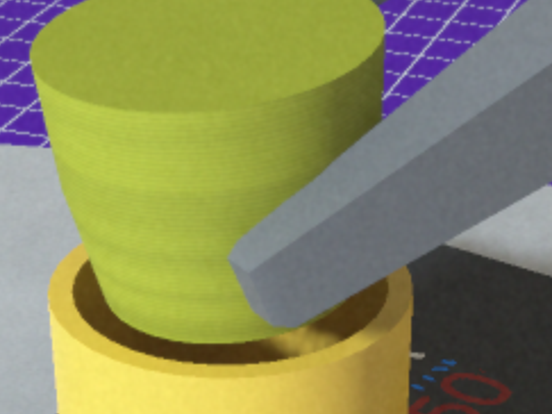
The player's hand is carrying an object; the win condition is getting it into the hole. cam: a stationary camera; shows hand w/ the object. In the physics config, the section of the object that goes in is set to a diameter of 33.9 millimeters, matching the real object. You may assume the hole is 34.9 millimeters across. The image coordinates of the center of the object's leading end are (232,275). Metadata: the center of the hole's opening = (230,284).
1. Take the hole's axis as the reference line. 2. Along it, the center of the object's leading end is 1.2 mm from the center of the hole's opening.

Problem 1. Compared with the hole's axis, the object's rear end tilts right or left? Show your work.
Lower end at (232,275)
20 mm back along its center line: (214,105)
If it were straight, that would be at (228,102)
The difference has a component of 13.8 px left
At about 9.68 px/mm, that's 13.8 / 9.68 = 1.4 mm
Its rear end leans asin(1.4 / 20) = 4° that way, so its lower end points right
=> left

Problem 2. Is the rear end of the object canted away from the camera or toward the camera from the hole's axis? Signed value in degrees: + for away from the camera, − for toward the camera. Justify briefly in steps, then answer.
If it were straight, the object would be seen about 62° from end-on
It's seen about 61° from end-on
Its rear end leans 62 - 61 = 1° toward the camera, so its lower end points away from the camera
=> -1

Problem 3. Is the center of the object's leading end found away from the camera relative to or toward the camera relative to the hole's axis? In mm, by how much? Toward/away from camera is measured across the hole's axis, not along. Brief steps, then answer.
Lower end at (232,275), hole at (230,284)
Gap along the axis ≈ 1.2 mm
Pushed straight in, it lands at (232,285)
Its miss has a component of 1.3 px toward the camera
Scale that way ≈ 4.32 px/mm
Offset = 1.3 / 4.32 = 0.3 mm
=> toward, 0.3 mm

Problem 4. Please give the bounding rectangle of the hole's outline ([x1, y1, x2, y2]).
[72, 214, 387, 364]

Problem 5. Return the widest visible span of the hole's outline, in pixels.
315 px

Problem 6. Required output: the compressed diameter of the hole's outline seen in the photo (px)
151 px

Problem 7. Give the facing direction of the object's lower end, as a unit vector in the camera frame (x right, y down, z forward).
[0.07, 0.79, 0.61]
